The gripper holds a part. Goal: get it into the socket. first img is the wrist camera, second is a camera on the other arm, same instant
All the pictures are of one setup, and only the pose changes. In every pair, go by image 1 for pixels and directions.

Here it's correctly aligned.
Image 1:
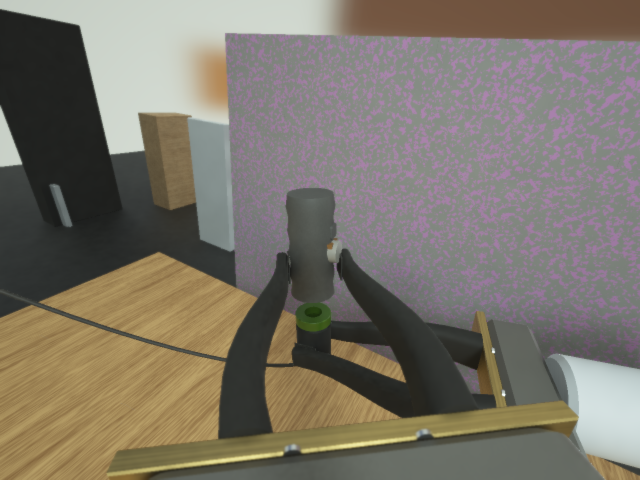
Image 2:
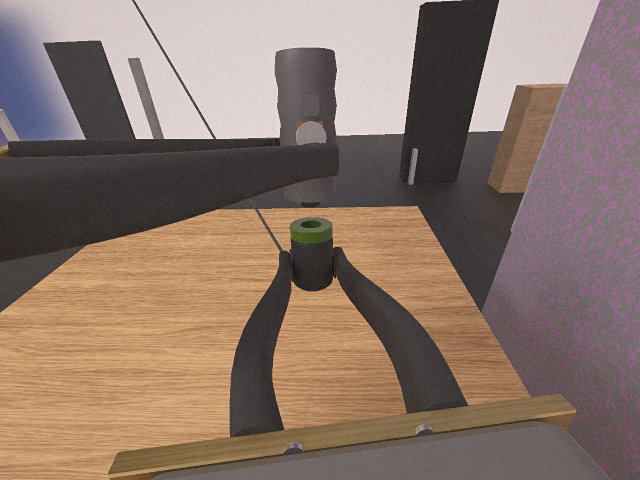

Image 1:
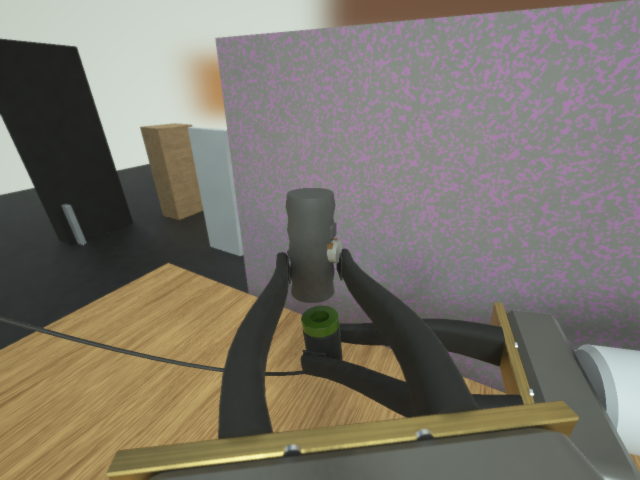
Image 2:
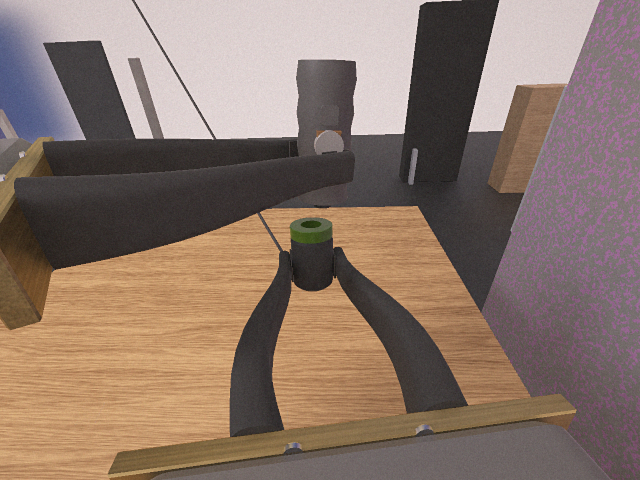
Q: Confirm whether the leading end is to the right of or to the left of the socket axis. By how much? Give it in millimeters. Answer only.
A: left, 3 mm
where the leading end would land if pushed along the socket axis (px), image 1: (314, 308)
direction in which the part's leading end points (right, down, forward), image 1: [0.02, 0.91, 0.42]

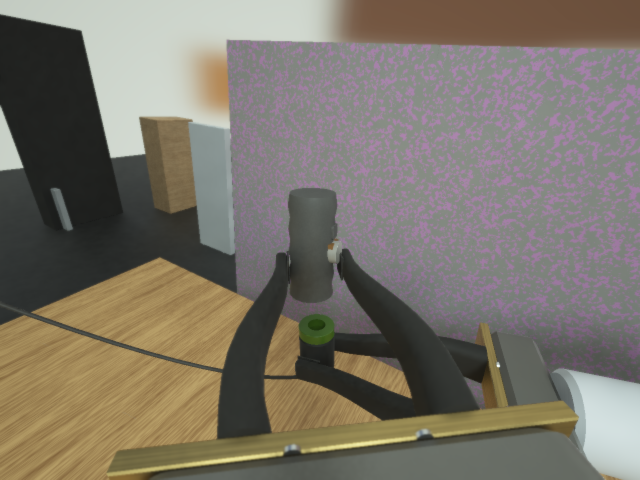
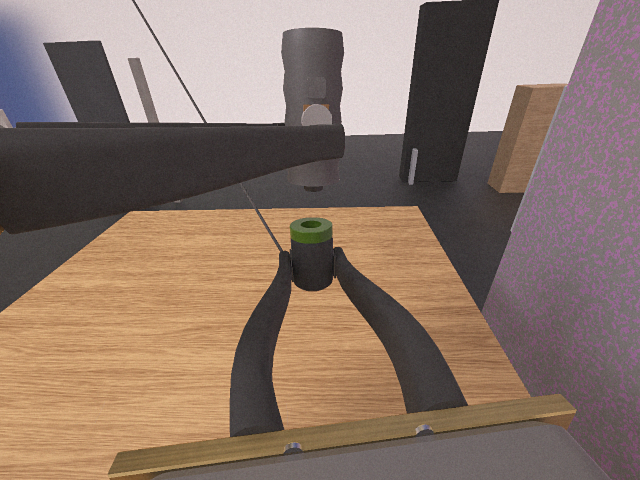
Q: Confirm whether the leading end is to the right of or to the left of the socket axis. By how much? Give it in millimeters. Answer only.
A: left, 3 mm
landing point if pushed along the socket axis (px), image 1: (311, 321)
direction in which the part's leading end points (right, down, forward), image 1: [-0.02, 0.91, 0.40]

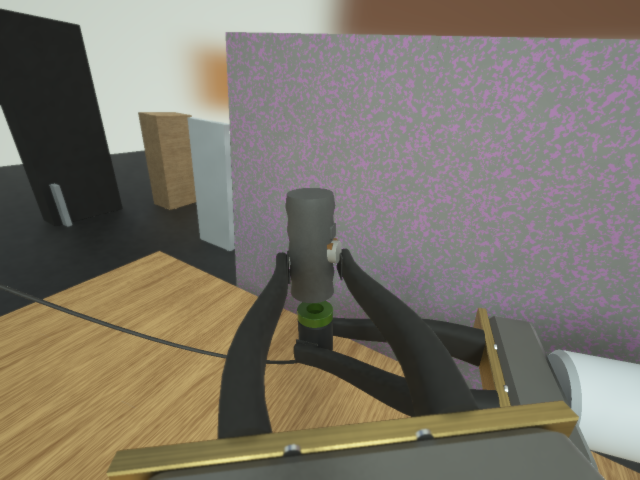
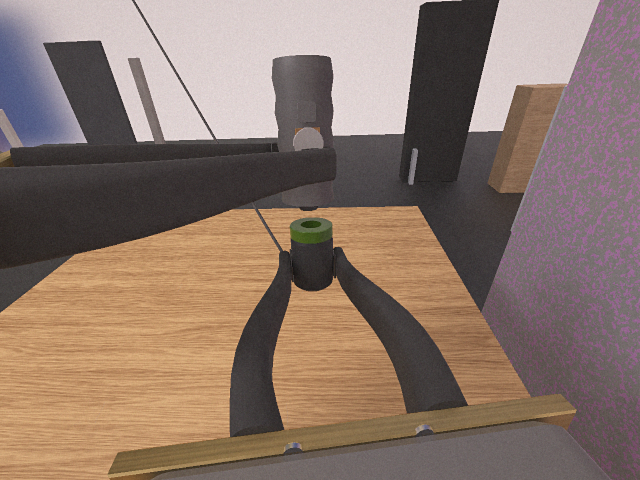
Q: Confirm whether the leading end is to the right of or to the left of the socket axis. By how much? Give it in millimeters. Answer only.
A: left, 2 mm
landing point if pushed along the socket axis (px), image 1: (312, 308)
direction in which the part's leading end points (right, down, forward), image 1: [0.01, 0.91, 0.42]

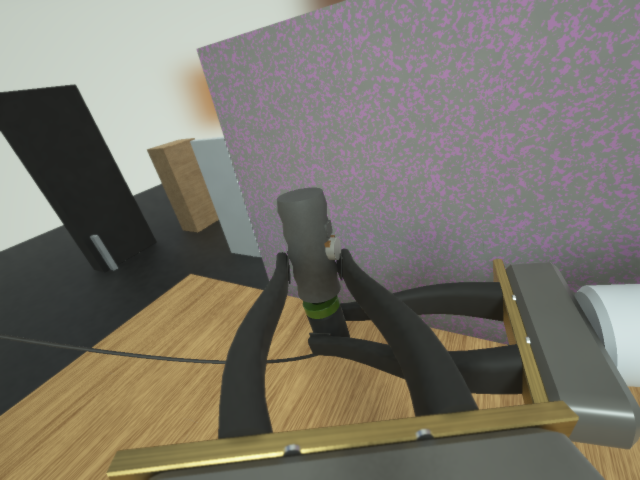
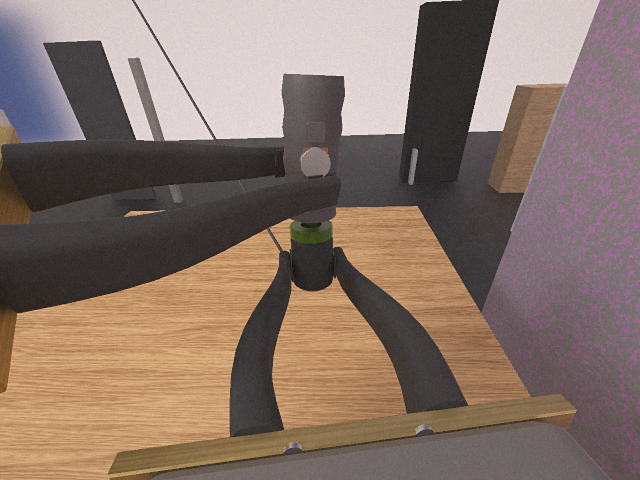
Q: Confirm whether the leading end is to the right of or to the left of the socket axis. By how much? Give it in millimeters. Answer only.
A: right, 1 mm
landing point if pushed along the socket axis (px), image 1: (321, 299)
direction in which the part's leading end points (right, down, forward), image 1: [0.17, 0.88, 0.43]

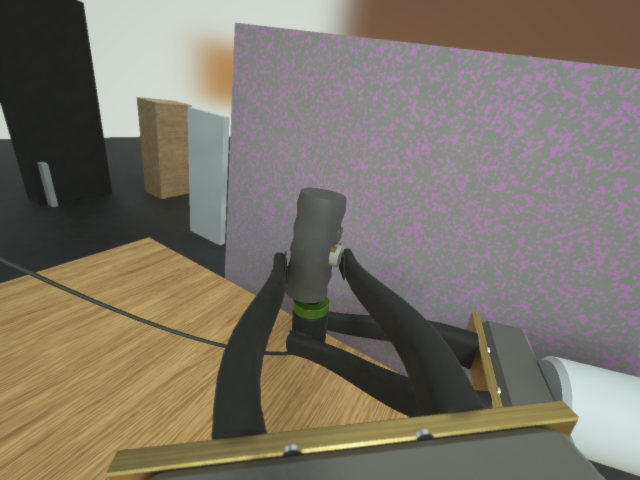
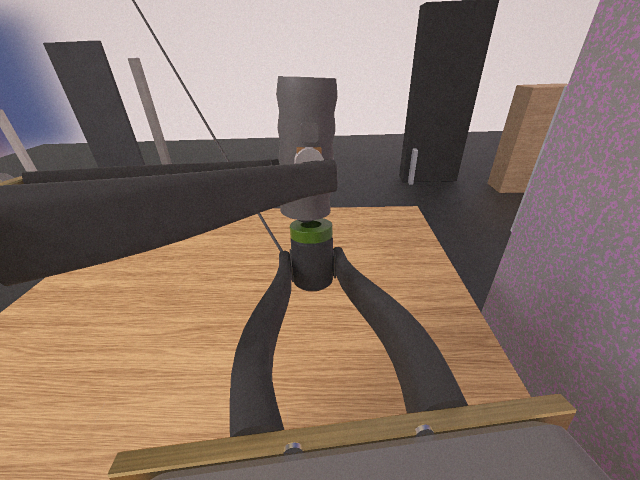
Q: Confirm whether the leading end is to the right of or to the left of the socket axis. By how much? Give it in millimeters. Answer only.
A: left, 5 mm
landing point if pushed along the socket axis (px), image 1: (304, 300)
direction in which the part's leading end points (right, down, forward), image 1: [-0.17, 0.90, 0.39]
